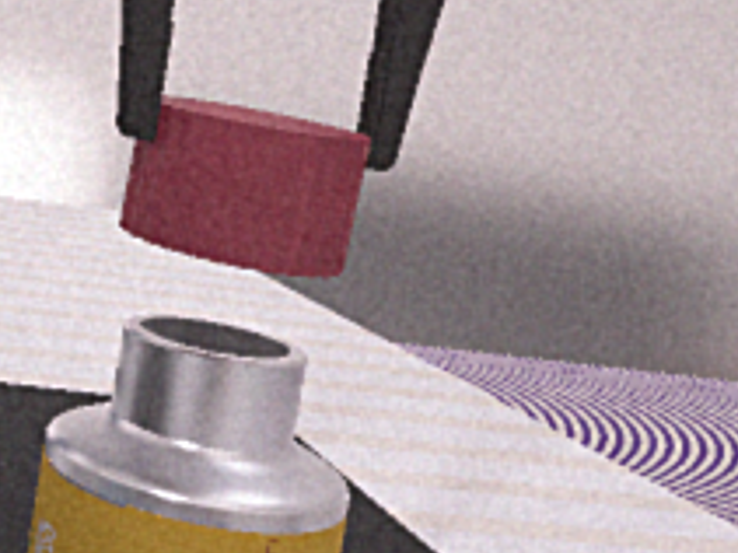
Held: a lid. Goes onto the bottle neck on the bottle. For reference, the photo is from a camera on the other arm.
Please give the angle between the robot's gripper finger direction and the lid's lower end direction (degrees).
2.4
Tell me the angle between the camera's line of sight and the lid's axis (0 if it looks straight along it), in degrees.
80.8
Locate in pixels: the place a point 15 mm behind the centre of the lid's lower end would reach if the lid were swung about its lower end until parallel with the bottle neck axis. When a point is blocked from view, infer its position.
[241, 168]
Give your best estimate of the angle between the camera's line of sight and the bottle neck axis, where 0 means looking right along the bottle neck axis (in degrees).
78.7
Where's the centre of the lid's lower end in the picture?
[228, 246]
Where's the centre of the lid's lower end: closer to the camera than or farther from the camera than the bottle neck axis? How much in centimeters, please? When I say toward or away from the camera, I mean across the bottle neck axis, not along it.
Can't tell exactly from this view: probably between 1.20 cm closer and 0.20 cm farther. I'd look again from closer, or from another side.
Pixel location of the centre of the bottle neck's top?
[214, 336]
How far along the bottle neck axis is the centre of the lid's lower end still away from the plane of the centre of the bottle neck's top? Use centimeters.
1.78 cm
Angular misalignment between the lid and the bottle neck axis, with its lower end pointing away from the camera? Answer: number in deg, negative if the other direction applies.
1.4
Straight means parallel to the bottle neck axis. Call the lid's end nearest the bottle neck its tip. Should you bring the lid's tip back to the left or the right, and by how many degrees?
The right, 1.9°
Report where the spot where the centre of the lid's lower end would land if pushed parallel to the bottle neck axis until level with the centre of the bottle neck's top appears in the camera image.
[213, 339]
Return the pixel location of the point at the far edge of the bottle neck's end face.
[217, 320]
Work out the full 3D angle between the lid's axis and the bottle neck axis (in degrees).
2.4
